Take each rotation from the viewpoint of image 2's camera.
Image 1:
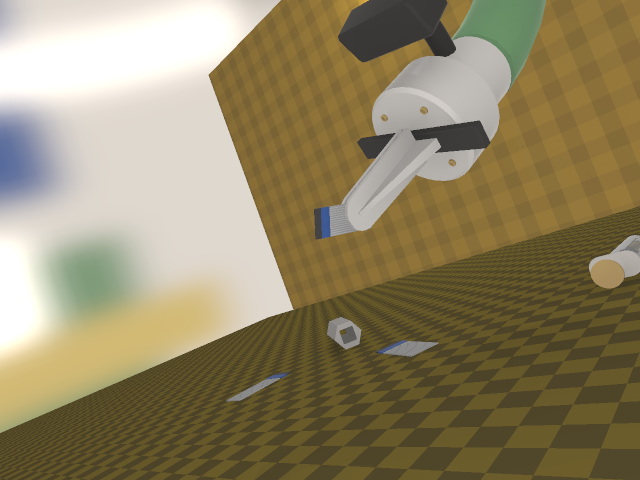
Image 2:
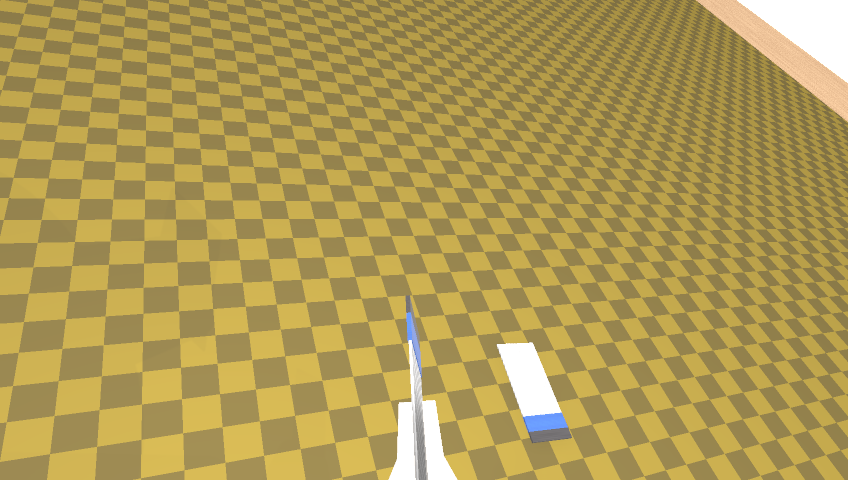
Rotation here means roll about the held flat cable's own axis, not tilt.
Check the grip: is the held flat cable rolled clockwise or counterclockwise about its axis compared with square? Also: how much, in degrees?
counterclockwise, 5°
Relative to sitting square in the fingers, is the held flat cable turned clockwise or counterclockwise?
counterclockwise
